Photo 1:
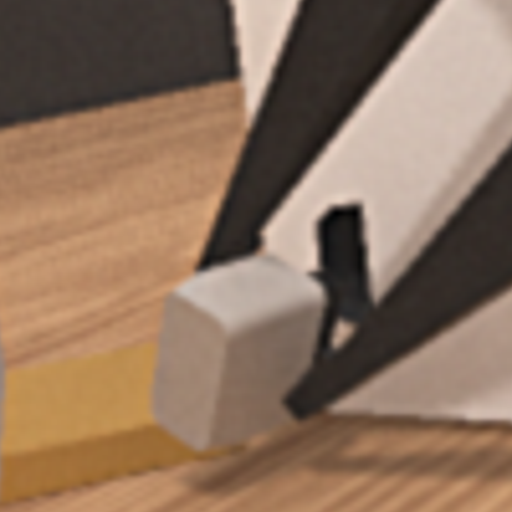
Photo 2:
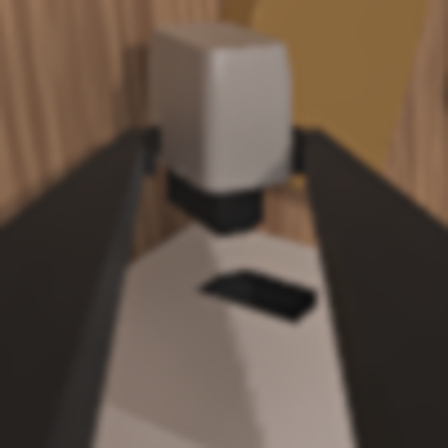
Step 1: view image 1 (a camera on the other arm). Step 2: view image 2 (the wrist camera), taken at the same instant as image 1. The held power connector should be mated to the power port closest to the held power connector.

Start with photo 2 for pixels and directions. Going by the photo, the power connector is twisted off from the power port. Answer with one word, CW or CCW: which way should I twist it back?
CCW

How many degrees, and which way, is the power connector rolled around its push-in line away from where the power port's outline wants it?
24° clockwise.

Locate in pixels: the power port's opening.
[262, 292]

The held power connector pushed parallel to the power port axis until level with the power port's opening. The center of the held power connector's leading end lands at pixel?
[226, 284]

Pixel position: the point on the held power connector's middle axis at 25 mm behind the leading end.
[216, 65]

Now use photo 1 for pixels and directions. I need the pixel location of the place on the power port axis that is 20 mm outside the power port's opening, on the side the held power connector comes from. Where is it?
[284, 293]

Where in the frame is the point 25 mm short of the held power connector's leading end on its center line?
[209, 364]

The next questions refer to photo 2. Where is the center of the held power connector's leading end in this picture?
[216, 215]

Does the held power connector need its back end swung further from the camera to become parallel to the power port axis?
no

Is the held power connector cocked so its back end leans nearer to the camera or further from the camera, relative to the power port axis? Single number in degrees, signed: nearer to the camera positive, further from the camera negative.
-8

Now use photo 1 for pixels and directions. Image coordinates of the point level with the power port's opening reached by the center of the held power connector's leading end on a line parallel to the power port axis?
[352, 306]

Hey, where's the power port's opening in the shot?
[343, 266]

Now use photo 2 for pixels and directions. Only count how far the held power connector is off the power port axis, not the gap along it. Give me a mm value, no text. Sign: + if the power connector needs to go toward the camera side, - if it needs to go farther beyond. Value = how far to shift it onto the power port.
4.3

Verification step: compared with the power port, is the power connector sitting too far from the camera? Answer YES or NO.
YES

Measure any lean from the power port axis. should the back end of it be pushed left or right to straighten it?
left

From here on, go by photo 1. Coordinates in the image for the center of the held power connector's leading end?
[313, 325]

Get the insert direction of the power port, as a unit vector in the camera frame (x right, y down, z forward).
[0.51, -0.38, 0.77]

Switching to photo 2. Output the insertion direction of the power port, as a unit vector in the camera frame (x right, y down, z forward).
[0.12, 0.94, 0.32]

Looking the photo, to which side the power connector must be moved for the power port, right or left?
Right

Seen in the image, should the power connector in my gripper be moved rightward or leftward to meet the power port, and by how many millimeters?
Rightward, 5.8 mm
